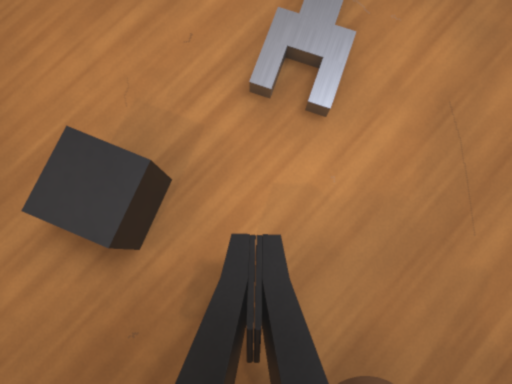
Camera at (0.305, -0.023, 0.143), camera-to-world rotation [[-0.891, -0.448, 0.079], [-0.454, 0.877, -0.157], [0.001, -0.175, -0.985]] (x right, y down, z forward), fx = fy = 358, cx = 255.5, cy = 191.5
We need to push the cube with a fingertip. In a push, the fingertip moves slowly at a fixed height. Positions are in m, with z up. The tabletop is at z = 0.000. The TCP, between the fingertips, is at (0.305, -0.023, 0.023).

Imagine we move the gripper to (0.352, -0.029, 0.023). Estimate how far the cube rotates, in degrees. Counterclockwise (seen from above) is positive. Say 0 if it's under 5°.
13
